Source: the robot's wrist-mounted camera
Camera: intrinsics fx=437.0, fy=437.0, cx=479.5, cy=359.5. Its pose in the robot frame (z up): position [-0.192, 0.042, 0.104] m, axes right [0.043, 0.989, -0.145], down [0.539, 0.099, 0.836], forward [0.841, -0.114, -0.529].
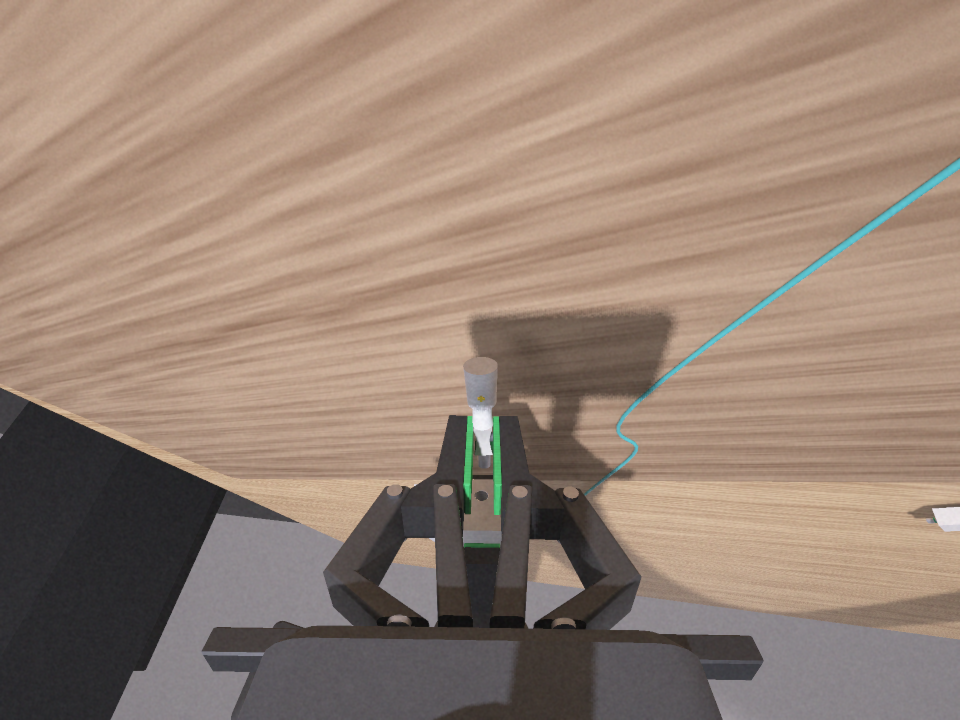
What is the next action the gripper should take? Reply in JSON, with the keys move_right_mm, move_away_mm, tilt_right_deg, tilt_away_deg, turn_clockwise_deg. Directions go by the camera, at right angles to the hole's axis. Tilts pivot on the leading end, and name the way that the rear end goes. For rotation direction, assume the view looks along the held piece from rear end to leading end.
{"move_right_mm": -1.0, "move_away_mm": 1.3, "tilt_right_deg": 2, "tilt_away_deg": 0, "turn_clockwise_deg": 0}
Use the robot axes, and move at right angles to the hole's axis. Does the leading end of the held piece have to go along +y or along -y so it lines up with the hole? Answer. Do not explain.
-y
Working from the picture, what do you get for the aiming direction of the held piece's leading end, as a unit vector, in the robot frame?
[0.89, 0.06, 0.45]
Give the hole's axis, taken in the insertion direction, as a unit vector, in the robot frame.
[0.89, 0.02, 0.45]
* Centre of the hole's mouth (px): [481, 495]
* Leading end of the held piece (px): [484, 464]
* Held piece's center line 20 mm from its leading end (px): [482, 424]
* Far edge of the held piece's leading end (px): [484, 459]
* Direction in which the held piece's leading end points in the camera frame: [0.03, 0.86, 0.51]
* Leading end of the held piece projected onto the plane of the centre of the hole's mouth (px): [483, 497]
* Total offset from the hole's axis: 1.7 mm
